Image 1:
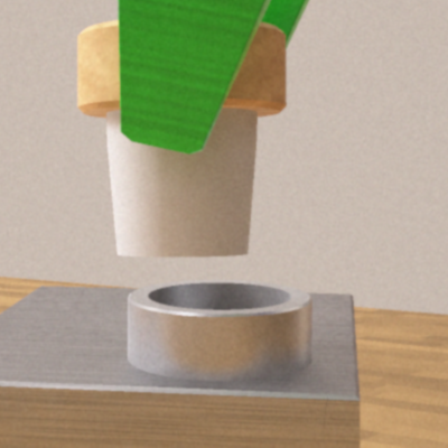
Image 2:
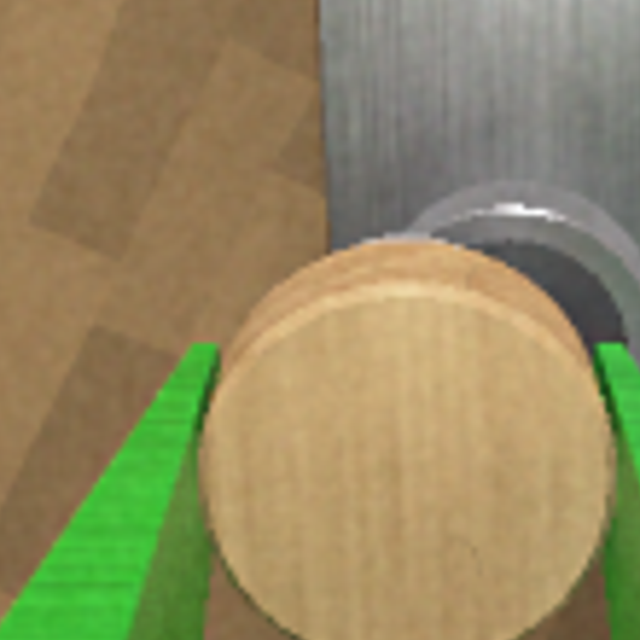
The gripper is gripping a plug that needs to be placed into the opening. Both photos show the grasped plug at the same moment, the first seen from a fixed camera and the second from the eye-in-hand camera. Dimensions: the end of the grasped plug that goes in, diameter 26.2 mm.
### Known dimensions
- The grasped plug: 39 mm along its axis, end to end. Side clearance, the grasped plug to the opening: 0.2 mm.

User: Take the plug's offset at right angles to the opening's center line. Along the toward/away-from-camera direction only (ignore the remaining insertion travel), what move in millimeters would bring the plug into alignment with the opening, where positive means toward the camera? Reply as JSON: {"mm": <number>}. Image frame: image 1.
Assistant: {"mm": -10.1}
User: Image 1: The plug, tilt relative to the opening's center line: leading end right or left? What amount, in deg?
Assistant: 0 deg
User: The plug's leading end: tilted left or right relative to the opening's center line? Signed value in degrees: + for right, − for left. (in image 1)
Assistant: 0
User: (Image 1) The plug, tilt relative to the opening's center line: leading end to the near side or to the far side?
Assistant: near side
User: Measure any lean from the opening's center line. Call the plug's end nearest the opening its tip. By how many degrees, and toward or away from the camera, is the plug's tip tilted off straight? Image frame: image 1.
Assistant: 6 degrees, toward the camera.
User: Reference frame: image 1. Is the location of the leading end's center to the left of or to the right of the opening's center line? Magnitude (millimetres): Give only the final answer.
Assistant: 6.6 mm left
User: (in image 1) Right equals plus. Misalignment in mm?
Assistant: -6.6 mm
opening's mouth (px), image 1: [219, 295]
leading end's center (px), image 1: [182, 254]
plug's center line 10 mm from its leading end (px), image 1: [182, 196]
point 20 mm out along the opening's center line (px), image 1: [219, 187]
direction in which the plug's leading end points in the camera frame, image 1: [0.01, 1.00, -0.05]
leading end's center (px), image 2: [407, 335]
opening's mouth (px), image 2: [511, 350]
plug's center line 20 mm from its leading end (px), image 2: [407, 404]
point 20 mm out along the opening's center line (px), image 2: [502, 421]
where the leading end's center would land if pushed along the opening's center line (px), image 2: [415, 306]
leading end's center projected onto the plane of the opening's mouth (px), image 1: [182, 306]
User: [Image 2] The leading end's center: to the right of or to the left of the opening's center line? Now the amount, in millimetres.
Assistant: 11.7 mm left
